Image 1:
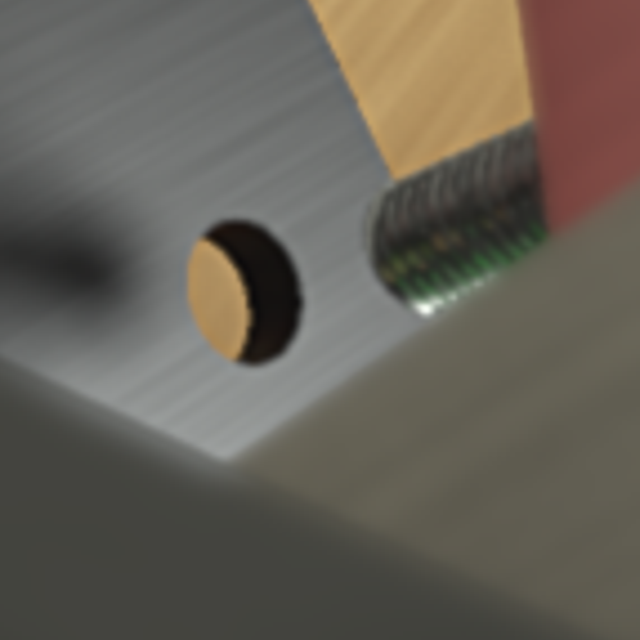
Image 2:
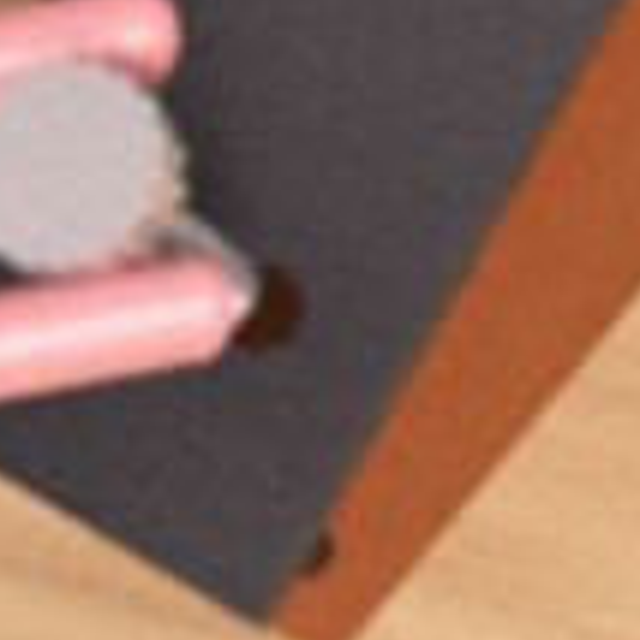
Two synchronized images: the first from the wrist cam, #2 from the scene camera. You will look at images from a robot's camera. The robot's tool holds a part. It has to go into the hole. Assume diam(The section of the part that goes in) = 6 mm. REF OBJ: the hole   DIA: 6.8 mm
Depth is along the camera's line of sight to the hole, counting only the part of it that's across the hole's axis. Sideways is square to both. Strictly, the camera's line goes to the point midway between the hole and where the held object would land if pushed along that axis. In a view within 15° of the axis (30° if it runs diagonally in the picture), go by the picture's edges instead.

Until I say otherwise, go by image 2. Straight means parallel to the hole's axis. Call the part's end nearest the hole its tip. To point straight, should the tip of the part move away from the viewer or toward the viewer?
away

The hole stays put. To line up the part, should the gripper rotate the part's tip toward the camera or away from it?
Rotate the tip 3° away from the camera.

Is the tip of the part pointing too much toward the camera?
Yes

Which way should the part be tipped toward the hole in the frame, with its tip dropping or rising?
rising
